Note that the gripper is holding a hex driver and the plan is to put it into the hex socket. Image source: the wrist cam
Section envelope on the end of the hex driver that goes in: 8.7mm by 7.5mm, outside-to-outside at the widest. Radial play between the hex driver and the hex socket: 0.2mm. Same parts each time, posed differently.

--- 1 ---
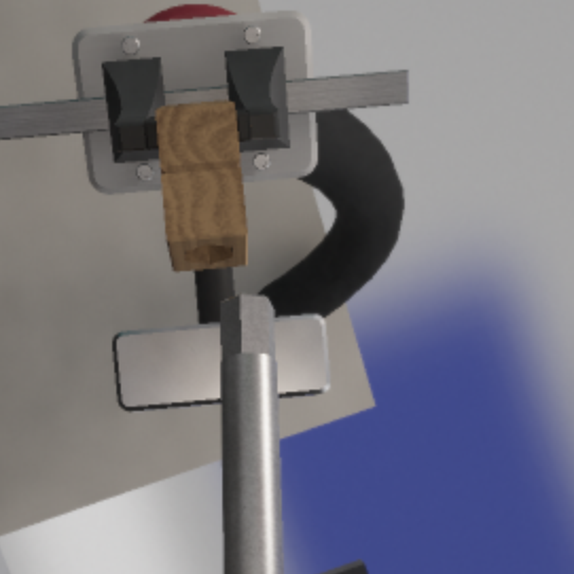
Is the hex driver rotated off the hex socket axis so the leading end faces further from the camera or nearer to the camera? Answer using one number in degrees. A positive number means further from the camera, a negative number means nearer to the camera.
7
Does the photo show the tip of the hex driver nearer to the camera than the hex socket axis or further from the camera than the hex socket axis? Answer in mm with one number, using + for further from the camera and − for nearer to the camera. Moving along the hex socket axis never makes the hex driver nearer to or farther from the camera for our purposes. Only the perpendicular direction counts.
-8
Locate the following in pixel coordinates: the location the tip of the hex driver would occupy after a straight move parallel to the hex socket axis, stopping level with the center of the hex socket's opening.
[240, 232]
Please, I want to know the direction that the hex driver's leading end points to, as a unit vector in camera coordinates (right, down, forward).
[-0.02, -0.96, 0.29]

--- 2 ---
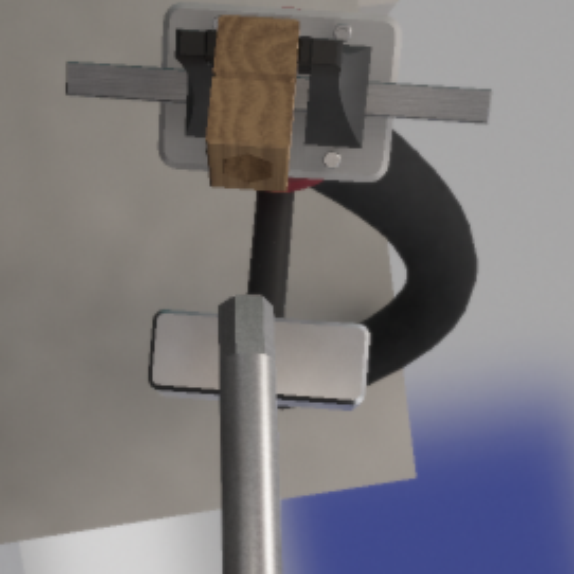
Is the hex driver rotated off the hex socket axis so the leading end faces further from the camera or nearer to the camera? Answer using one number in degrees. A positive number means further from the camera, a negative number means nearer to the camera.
2
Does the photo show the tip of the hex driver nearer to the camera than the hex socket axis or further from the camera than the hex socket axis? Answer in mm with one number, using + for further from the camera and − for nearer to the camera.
1
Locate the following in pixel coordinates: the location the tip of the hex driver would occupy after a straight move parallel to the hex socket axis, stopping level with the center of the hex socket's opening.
[257, 171]
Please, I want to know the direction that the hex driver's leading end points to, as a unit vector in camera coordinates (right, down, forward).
[-0.02, -0.96, 0.29]

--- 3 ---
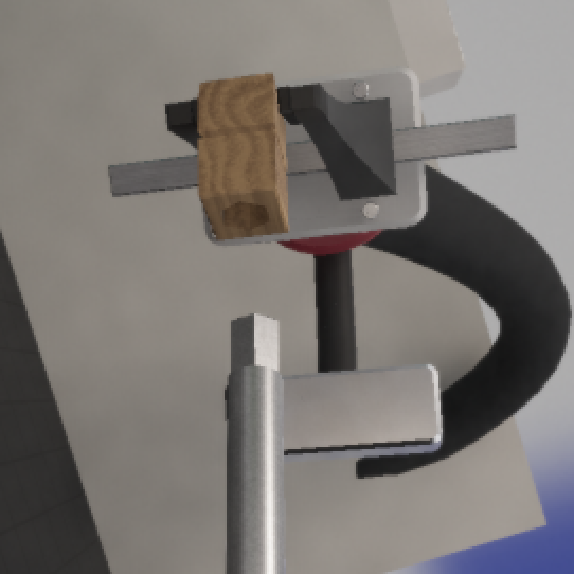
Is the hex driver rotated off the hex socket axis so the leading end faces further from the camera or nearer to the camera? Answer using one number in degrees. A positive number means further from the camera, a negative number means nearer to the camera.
6
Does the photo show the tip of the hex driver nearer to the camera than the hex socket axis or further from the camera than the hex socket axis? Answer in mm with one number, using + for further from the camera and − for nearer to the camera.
0
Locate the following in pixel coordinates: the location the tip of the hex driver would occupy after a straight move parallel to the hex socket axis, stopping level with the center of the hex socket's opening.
[252, 215]
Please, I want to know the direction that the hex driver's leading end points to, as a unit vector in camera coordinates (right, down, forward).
[0.00, -0.91, 0.42]

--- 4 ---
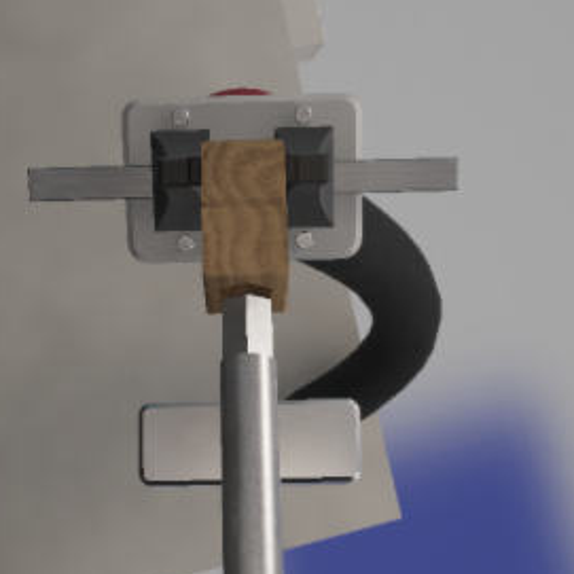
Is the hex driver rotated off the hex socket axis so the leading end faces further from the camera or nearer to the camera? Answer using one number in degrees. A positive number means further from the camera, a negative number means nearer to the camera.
0
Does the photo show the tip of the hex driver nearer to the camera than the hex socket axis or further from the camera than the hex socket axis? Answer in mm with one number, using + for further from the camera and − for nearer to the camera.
0
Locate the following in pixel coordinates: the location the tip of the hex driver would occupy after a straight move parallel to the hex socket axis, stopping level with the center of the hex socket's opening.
[246, 295]
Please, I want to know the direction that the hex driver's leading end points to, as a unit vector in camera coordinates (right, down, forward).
[-0.02, -0.96, 0.29]

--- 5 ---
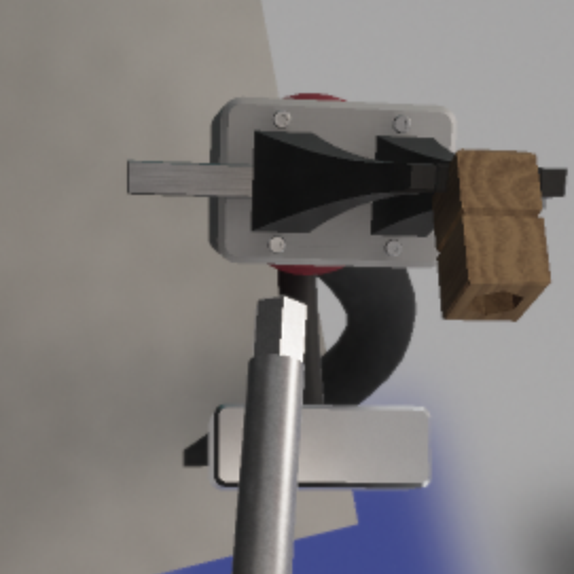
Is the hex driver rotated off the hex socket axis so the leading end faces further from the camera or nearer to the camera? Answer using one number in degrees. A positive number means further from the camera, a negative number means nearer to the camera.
2
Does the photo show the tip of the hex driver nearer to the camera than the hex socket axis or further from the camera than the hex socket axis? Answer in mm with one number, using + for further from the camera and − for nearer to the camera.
-7
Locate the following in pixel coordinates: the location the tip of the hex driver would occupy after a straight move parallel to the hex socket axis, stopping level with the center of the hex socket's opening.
[280, 302]
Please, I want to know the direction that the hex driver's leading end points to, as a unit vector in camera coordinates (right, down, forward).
[0.08, -0.95, 0.30]
